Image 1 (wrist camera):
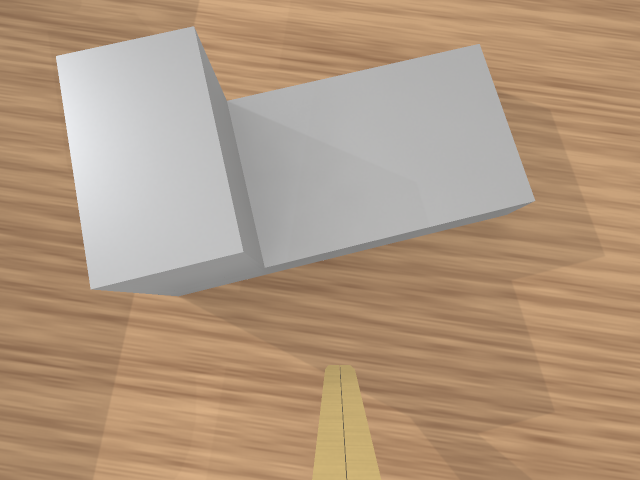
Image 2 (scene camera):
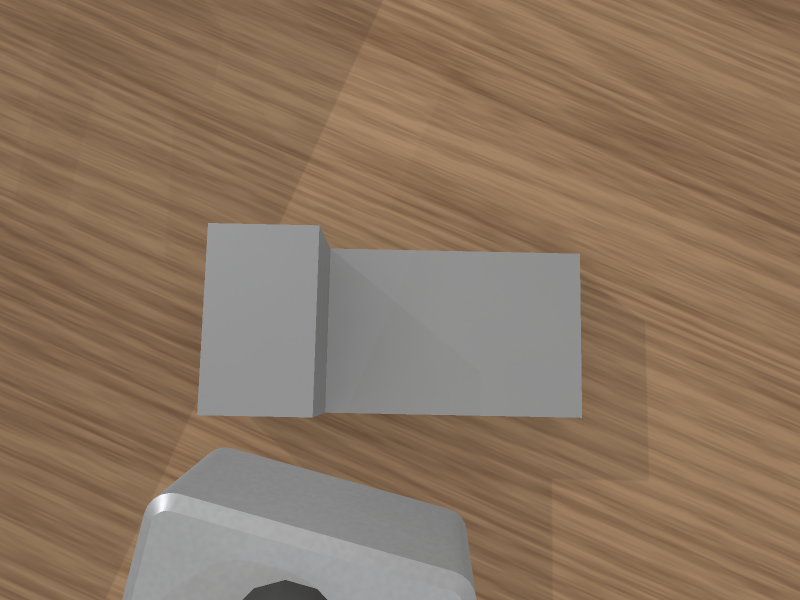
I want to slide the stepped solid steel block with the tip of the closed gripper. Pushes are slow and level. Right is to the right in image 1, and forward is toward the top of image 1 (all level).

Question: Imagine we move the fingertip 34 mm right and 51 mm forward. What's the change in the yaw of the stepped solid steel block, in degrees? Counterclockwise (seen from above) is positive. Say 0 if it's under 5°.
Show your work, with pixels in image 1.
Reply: The push goes from (339, 369) to (453, 189).
In image 1, it goes mostly up.
The center of mass is at (282, 172).
The push's line passes right of the center of mass.
Pushing up, right of the center of mass, turns it counterclockwise.
Answer: 10
